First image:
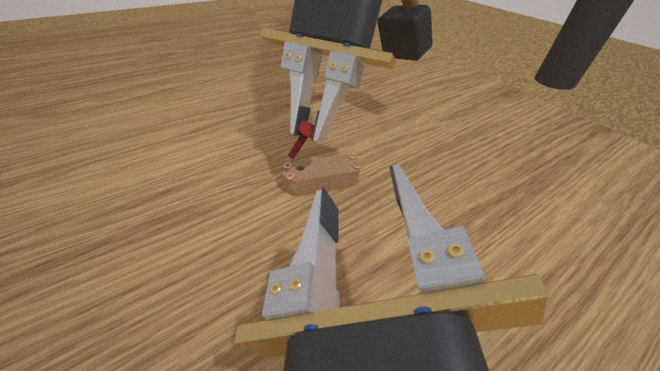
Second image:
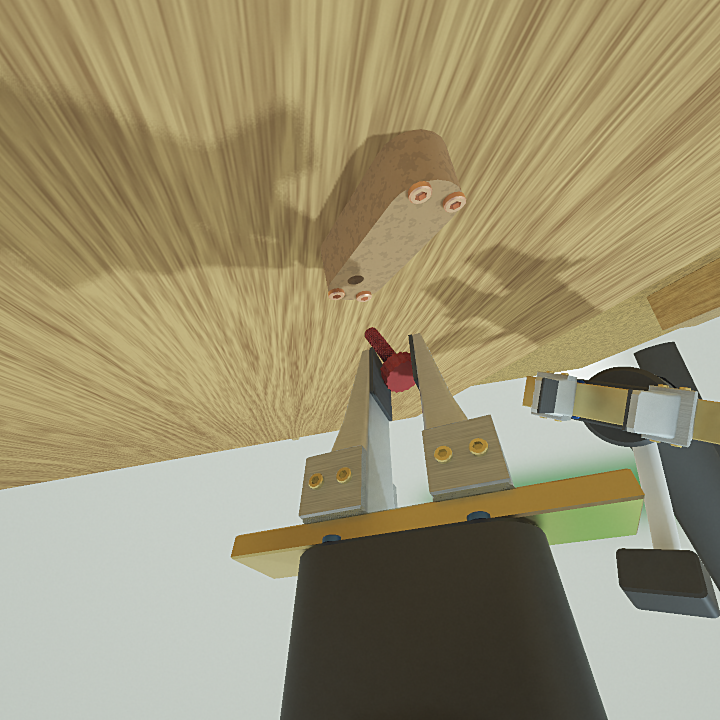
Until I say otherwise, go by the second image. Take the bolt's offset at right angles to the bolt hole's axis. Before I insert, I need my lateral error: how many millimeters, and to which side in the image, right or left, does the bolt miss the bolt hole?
1.3 mm, right
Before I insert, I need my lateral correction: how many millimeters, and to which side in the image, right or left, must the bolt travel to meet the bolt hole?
1.3 mm, left
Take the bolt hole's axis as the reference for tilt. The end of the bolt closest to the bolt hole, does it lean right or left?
It leans left.
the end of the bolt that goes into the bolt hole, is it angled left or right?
left
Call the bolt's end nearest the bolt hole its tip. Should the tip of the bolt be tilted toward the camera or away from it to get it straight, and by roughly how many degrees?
Toward the camera, 30°
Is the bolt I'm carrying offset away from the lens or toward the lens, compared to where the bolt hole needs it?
It's offset away from the lens.
